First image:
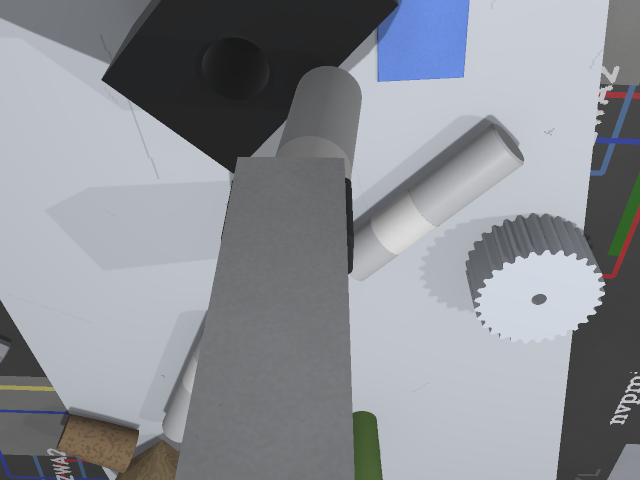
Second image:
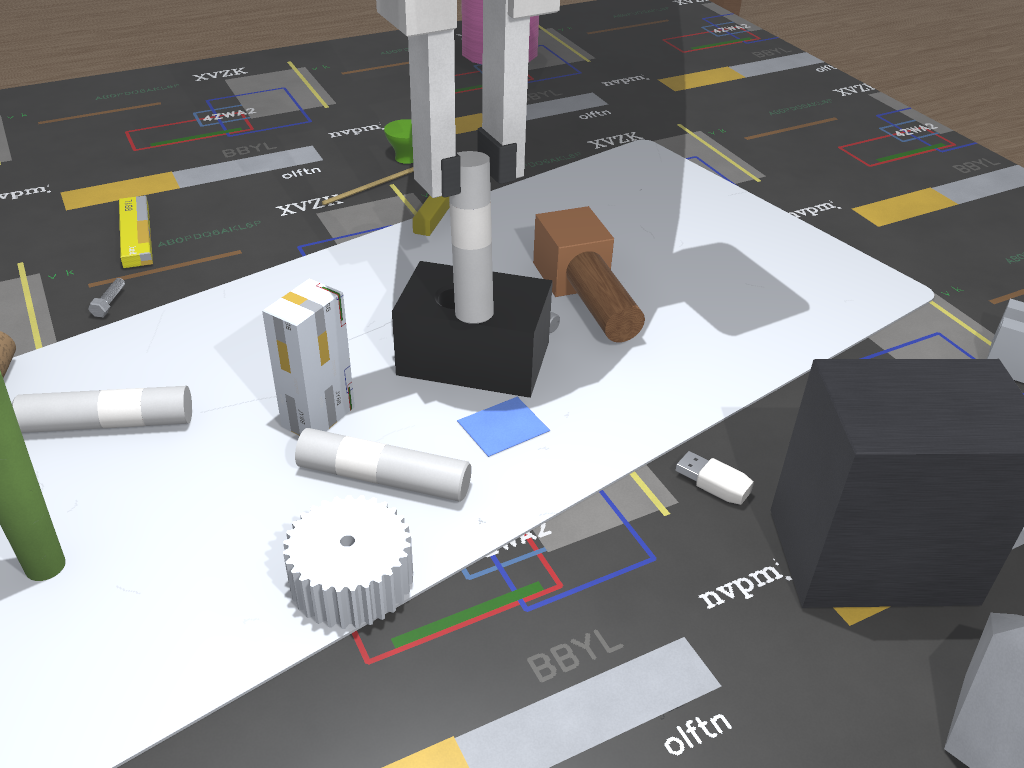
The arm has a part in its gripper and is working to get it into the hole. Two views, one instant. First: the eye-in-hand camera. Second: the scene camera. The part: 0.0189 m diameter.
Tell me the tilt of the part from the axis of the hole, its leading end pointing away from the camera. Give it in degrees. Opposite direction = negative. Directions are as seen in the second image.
-5.5

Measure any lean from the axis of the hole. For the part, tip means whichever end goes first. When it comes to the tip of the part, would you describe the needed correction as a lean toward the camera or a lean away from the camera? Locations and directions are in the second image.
Away

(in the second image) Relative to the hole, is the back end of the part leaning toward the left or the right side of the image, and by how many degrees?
Toward the left side, 1.9 degrees

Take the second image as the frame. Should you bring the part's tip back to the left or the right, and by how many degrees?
The left, 1.9°

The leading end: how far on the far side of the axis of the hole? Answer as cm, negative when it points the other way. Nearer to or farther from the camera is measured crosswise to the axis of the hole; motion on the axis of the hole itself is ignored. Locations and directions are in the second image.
-2.6

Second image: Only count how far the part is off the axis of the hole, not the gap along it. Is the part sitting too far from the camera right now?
No
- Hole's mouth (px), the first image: (235, 72)
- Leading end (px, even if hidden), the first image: (329, 95)
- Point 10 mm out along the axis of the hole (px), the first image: (231, 87)
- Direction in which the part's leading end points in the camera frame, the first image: [0.11, -0.61, 0.78]
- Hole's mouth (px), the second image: (456, 296)
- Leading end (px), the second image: (474, 314)
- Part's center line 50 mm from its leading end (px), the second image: (470, 221)
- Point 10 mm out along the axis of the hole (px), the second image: (456, 280)
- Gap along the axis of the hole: 0.7 cm
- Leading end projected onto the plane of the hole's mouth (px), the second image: (474, 326)
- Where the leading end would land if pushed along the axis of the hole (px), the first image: (329, 84)

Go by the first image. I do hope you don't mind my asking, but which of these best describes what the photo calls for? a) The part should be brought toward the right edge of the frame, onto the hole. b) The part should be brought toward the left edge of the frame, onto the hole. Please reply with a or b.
b

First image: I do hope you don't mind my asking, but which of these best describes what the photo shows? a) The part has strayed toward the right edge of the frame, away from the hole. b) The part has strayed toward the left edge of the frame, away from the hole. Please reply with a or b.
a

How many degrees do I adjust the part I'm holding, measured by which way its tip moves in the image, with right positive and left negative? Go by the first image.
-5.8°
